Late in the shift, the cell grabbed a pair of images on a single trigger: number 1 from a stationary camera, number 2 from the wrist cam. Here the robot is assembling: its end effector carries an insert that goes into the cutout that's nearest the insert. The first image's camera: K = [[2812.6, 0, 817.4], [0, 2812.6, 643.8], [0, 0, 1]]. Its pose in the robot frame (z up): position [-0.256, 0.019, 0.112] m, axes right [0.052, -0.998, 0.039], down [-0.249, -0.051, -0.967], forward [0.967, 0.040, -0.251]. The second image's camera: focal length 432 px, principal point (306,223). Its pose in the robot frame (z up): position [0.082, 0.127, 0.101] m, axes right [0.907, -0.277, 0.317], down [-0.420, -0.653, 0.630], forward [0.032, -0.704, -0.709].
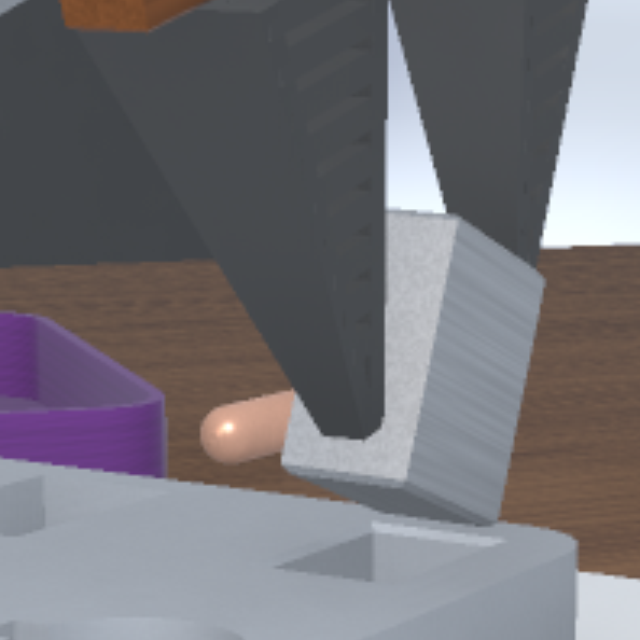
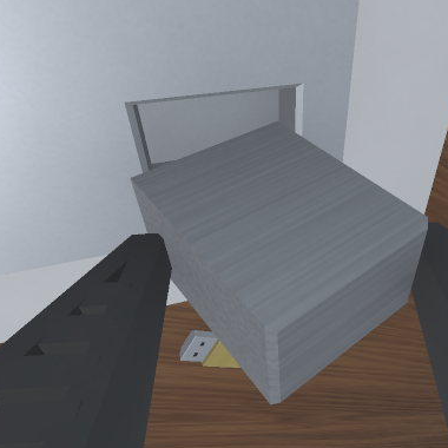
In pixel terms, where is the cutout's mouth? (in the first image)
(381,551)

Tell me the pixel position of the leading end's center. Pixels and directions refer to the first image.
(390,501)

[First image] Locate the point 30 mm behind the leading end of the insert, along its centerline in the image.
(438,260)

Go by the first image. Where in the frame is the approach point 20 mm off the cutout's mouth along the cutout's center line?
(381,390)

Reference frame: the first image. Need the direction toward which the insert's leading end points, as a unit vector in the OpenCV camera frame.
[-0.18, 0.98, -0.10]

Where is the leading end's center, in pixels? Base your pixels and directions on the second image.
(214,187)

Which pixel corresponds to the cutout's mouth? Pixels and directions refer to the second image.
(224,146)

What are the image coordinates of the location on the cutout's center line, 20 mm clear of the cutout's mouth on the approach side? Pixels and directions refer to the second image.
(250,217)

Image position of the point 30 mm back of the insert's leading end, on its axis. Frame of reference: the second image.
(339,300)

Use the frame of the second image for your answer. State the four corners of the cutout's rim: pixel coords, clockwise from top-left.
(132,107), (297,89), (296,176), (155,199)

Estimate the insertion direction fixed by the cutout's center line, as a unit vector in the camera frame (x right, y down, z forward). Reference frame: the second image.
[-0.32, -0.63, 0.71]

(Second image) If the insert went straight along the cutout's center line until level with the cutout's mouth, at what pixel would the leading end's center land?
(207,164)

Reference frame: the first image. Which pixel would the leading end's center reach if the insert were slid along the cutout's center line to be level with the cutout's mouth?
(390,559)

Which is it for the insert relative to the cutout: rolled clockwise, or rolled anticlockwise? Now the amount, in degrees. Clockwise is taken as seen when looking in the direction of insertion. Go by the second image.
Anticlockwise, 1 degree

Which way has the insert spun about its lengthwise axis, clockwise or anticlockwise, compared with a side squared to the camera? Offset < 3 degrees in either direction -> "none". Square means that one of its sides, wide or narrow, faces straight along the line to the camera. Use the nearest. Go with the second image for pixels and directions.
Clockwise

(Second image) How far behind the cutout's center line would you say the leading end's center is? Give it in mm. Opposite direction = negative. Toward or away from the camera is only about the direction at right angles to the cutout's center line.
3

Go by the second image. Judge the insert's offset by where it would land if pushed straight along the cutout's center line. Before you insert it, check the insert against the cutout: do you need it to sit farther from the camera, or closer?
Closer

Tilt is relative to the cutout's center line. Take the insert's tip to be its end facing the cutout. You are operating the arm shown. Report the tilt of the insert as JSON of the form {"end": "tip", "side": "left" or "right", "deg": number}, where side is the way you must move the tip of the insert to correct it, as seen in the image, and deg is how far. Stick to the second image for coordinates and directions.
{"end": "tip", "side": "right", "deg": 21}

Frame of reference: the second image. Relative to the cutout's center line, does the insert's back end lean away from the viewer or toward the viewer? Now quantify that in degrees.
Away, 4 degrees

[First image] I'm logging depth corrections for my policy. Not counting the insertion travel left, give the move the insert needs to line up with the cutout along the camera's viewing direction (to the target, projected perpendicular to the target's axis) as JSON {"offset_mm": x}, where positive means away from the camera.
{"offset_mm": 4}

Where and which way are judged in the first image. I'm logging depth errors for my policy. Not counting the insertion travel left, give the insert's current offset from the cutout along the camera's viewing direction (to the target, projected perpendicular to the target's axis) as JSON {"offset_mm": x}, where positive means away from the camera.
{"offset_mm": -4}
